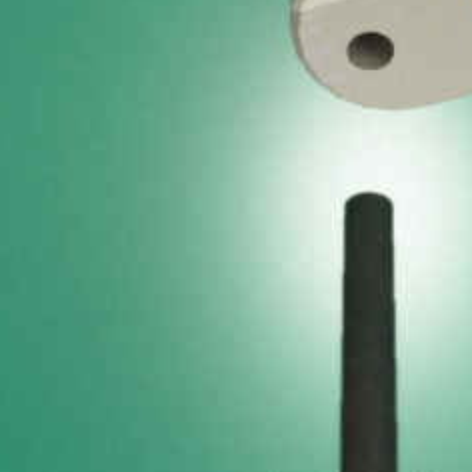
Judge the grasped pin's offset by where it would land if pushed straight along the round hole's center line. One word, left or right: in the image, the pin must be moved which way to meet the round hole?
right
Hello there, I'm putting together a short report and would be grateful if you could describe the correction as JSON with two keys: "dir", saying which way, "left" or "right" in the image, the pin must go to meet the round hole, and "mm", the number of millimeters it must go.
{"dir": "right", "mm": 1}
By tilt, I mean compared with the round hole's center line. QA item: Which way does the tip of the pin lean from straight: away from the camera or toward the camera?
The tip leans 9° toward the camera.
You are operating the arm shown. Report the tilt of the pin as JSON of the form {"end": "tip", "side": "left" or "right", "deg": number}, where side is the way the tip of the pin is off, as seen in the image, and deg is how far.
{"end": "tip", "side": "right", "deg": 2}
